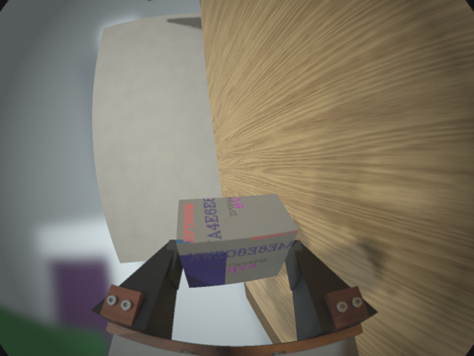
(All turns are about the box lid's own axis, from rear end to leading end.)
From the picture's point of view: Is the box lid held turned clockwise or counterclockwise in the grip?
clockwise

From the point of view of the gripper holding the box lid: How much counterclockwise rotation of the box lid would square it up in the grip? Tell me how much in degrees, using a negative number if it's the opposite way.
4.5
